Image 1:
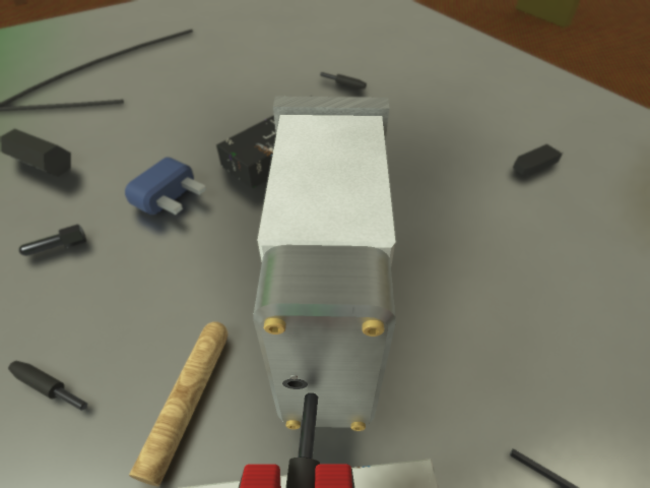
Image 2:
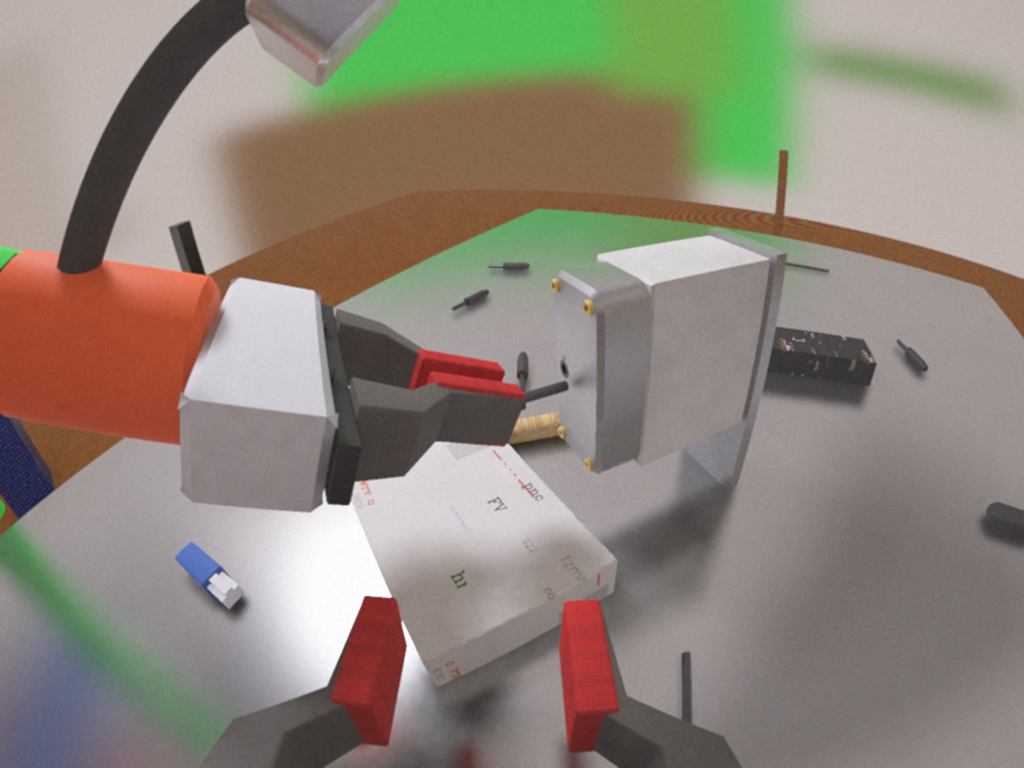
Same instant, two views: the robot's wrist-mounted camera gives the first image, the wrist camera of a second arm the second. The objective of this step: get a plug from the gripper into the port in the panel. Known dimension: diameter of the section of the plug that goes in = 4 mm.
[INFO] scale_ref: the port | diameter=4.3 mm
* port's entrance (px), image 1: (295, 384)
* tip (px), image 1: (311, 394)
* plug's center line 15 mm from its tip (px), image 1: (305, 449)
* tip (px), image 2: (567, 385)
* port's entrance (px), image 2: (564, 369)
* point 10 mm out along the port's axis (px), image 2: (540, 376)
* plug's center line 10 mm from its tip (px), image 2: (542, 392)
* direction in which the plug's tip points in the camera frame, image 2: [0.94, -0.27, 0.21]
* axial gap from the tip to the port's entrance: 1 mm
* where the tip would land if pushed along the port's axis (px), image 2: (570, 384)
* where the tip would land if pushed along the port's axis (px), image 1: (311, 390)
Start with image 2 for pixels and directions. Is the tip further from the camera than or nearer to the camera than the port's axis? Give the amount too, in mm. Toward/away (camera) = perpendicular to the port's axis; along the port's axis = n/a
1 mm nearer
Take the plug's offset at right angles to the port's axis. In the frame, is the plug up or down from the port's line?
It's down from the line in the frame.
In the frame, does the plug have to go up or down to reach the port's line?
It has to go up in the frame.
